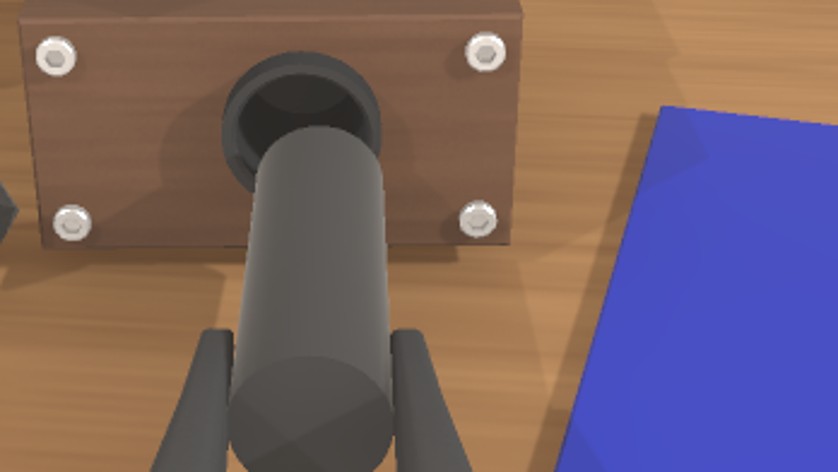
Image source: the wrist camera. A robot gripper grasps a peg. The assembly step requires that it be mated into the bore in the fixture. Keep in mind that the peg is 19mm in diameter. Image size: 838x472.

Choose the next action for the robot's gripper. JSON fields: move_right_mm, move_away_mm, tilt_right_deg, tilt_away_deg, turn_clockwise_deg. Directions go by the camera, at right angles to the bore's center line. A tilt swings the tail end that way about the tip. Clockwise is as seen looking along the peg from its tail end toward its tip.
{"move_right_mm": -2.8, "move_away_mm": -5.5, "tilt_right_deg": 1, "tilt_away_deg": 1, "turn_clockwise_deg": 0}
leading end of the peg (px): (319, 184)
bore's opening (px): (301, 138)
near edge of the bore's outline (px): (301, 78)
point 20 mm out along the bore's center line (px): (300, 201)
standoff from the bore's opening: 4 mm
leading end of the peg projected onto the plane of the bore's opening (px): (319, 171)
